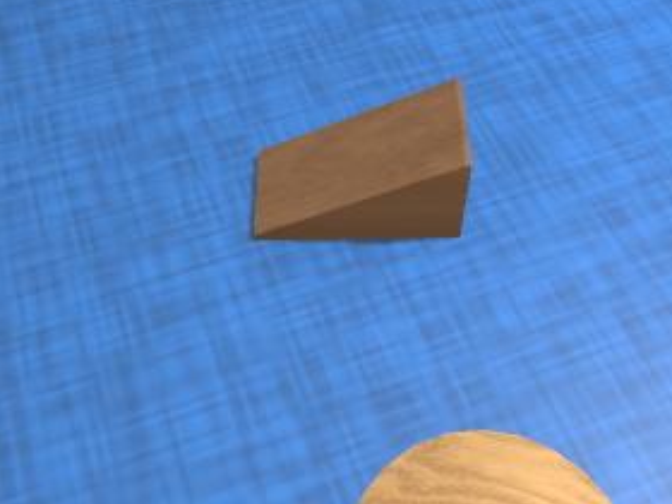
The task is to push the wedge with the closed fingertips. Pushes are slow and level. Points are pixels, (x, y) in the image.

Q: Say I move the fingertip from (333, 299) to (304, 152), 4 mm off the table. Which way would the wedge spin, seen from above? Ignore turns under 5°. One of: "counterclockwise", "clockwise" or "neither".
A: clockwise
